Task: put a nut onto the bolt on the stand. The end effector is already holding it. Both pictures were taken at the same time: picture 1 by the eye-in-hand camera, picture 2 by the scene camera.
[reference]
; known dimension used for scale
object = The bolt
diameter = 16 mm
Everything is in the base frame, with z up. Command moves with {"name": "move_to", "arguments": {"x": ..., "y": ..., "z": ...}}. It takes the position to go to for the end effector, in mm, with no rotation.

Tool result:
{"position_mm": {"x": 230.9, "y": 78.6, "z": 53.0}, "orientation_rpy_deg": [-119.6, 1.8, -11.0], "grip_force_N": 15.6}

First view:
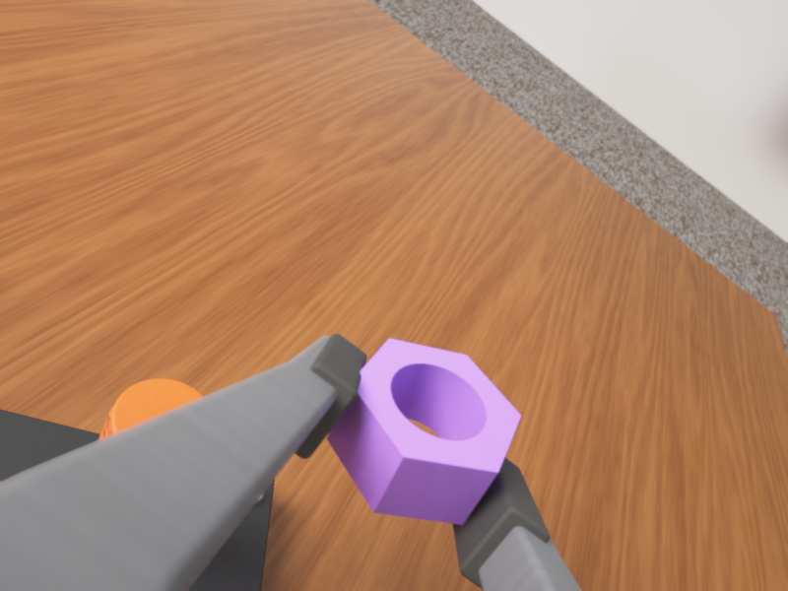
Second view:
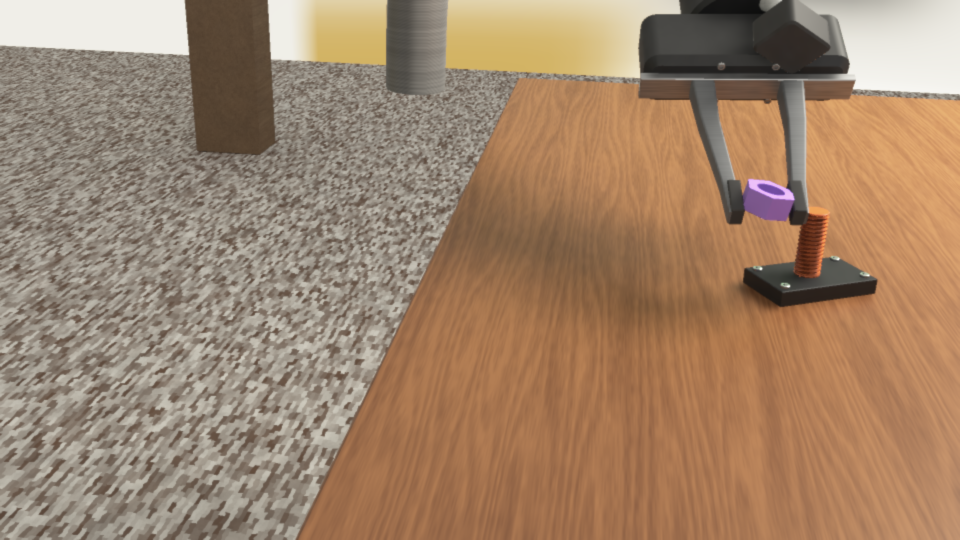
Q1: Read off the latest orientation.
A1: [-119.6, 1.8, -11.0]
